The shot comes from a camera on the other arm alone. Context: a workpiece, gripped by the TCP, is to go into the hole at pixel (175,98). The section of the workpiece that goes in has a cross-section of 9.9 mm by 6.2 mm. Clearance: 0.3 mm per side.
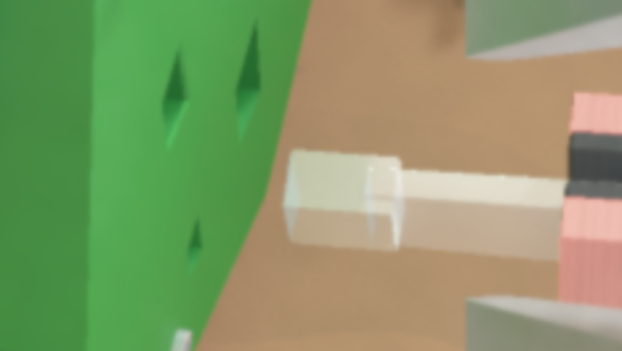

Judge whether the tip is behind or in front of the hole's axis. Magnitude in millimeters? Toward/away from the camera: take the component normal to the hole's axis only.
Behind, 10.7 mm

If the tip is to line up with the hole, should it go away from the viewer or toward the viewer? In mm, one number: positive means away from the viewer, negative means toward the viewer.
-10.7

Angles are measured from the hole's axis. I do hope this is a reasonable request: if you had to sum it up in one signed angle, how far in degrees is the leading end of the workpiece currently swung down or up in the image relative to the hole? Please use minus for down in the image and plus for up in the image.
-7°

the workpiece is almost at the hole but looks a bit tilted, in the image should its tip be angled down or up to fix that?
its tip should be angled up.

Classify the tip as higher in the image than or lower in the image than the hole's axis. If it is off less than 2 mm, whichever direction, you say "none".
Lower

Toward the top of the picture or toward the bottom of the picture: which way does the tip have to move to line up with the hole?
Up
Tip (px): (291, 200)
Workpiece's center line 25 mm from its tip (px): (526, 218)
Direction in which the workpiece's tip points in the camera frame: [-0.99, -0.08, 0.12]
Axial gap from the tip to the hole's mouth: 12.0 mm
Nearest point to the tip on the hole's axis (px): (290, 121)
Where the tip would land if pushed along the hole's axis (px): (181, 177)
